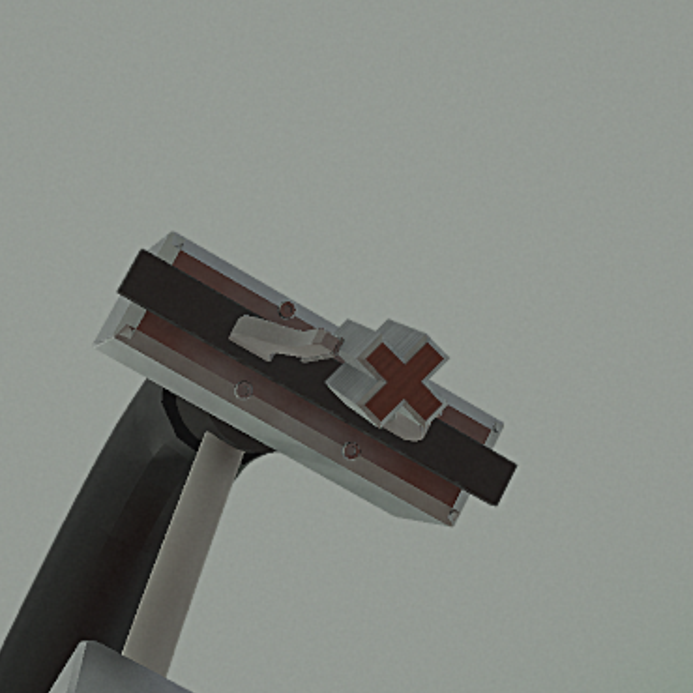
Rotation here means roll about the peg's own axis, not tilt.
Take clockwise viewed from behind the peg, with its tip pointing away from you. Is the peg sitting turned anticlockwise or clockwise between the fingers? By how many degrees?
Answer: 15 deg anticlockwise

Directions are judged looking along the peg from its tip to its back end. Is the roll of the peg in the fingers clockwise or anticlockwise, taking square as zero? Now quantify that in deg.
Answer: 15 deg clockwise

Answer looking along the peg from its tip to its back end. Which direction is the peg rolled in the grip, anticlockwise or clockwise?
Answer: Clockwise

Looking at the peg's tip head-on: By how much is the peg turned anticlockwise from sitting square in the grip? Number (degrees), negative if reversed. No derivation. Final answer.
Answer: -15
